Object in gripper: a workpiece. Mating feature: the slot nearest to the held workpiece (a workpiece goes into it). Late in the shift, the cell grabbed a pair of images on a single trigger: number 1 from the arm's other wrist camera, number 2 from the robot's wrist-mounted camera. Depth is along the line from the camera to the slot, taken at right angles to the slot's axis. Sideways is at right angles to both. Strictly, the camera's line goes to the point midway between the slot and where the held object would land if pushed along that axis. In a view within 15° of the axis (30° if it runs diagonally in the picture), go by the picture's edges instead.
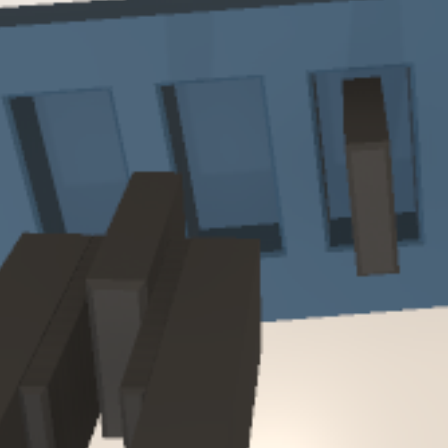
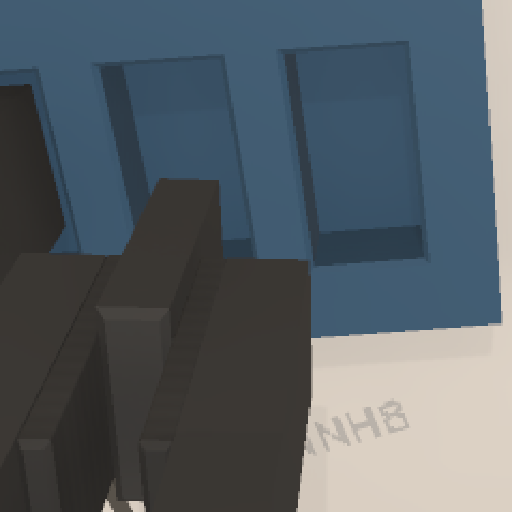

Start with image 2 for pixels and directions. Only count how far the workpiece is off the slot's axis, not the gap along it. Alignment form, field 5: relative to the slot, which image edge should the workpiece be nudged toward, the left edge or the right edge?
Left edge
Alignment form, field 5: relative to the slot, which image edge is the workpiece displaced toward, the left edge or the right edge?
Right edge
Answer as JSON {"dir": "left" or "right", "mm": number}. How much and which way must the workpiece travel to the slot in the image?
{"dir": "left", "mm": 4.8}
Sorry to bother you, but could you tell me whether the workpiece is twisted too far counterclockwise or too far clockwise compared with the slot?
Clockwise
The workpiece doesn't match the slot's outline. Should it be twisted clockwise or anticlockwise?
anticlockwise
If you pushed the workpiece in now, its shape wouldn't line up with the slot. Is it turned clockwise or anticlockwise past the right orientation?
It's turned clockwise past it.
